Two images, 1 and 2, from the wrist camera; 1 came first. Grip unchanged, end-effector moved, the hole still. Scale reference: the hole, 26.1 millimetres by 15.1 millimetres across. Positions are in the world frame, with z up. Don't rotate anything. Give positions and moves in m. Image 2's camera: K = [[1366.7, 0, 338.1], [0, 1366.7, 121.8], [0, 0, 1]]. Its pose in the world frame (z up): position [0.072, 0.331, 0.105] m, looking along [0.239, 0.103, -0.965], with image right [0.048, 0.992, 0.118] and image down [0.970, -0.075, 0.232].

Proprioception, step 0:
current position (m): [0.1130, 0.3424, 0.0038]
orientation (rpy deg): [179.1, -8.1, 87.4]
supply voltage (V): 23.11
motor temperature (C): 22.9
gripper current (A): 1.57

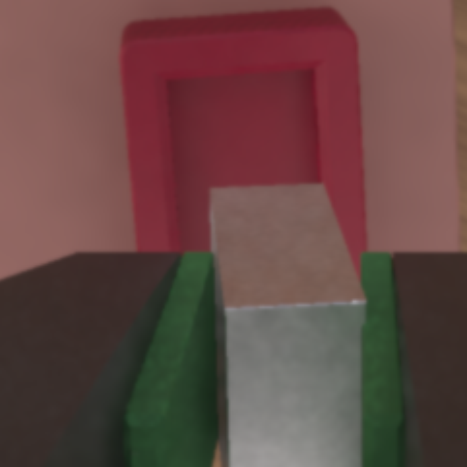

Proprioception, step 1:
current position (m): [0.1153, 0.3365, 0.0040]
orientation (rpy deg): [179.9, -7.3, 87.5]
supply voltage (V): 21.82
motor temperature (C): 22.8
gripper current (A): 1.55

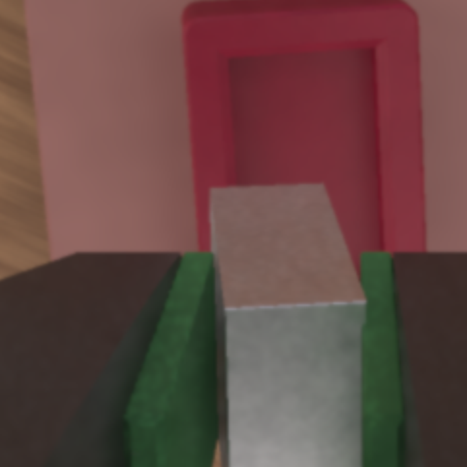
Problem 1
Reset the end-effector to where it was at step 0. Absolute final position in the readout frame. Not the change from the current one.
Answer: [0.1130, 0.3424, 0.0038]
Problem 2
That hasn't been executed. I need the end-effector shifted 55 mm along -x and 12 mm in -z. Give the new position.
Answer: [0.0603, 0.3365, -0.0080]
